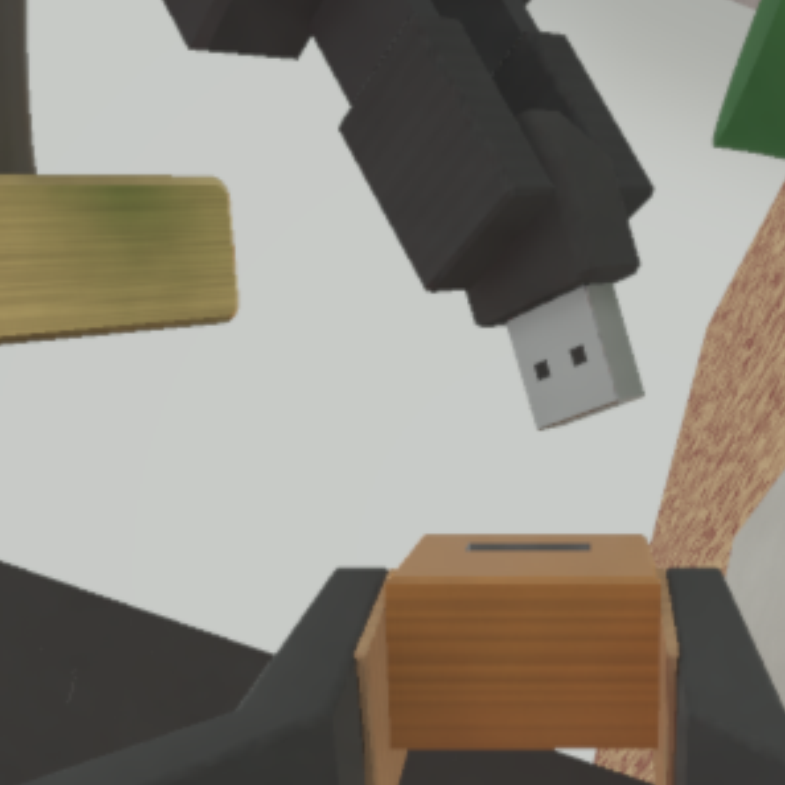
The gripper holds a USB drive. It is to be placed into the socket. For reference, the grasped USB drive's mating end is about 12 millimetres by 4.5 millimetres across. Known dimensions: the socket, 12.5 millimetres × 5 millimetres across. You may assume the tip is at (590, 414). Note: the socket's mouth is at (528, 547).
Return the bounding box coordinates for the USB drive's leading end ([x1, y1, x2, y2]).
[535, 396, 647, 432]

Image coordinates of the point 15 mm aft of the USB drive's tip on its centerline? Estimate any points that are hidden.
(549, 272)

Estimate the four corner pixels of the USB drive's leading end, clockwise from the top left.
(535, 432), (618, 402), (647, 396), (564, 425)

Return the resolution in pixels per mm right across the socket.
9.9

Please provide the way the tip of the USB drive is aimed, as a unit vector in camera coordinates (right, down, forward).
[0.28, 0.96, 0.06]

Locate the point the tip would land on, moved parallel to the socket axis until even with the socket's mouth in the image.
(590, 538)

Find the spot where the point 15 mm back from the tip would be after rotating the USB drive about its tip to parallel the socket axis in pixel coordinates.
(590, 263)

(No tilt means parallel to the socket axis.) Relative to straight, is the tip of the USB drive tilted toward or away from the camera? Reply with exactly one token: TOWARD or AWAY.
TOWARD

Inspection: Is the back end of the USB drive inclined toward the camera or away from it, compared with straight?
The back end is inclined 8° away from the camera.

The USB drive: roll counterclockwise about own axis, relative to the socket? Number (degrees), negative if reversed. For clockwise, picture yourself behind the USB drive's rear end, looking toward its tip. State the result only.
-42

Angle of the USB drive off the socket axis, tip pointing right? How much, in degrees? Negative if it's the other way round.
16

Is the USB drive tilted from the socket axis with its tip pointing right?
Yes

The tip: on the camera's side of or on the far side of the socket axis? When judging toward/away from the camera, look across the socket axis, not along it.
Far side

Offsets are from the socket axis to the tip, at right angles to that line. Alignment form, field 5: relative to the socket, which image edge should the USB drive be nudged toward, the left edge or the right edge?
Left edge

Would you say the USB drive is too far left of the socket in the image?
No

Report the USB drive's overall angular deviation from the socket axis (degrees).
18°
